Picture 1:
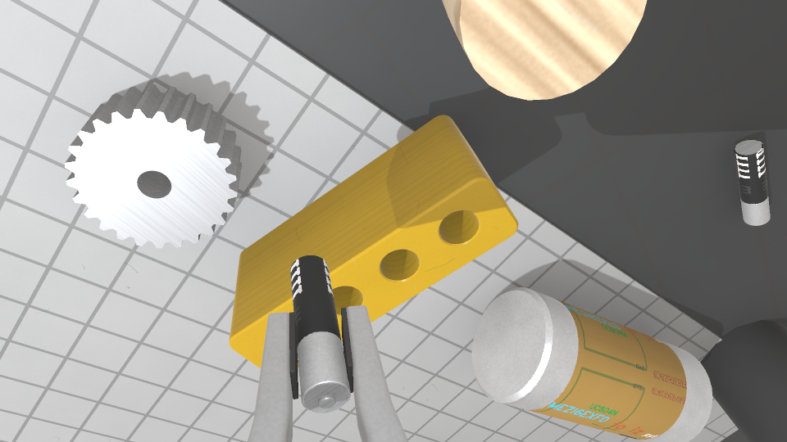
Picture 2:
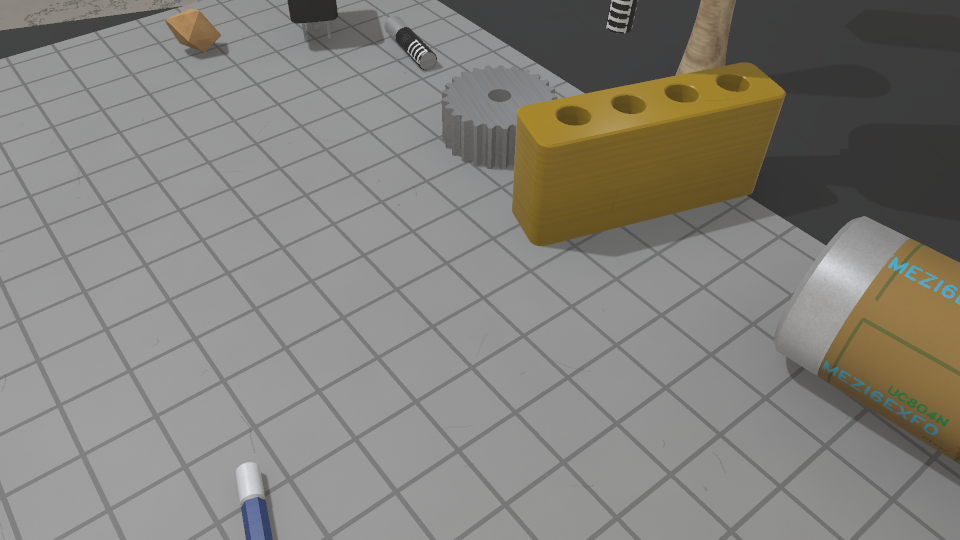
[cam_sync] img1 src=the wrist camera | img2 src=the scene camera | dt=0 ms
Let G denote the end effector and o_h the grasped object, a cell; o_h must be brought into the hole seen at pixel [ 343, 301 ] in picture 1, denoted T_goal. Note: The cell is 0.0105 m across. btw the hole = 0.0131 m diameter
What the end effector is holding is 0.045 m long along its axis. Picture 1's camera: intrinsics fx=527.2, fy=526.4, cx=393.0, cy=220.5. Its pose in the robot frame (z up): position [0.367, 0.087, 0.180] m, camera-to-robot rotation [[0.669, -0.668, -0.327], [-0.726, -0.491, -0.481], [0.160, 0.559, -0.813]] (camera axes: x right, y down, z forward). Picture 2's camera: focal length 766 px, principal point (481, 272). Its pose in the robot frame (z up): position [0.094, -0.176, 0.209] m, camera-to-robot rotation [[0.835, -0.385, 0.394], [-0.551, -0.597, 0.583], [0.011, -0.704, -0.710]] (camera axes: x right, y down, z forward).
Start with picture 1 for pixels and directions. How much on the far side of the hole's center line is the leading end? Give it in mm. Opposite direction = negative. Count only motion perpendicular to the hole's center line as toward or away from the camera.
-28.1
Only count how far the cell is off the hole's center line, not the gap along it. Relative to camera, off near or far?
Near
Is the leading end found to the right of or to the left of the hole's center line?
Left
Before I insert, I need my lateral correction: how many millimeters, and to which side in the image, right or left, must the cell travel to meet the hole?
9.6 mm, right
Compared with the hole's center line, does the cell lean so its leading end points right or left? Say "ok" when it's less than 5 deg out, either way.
ok
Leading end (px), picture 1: (309, 269)
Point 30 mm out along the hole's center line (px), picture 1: (352, 372)
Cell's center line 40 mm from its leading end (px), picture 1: (324, 383)
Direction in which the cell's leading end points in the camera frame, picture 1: [-0.21, -0.55, 0.80]
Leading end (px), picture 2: (618, 27)
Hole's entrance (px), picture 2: (629, 103)
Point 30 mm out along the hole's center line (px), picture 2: (641, 29)
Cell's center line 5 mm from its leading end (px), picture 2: (620, 15)
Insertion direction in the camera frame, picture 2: [-0.01, 0.70, 0.71]
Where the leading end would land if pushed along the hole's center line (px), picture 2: (613, 63)
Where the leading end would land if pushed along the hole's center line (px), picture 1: (307, 237)
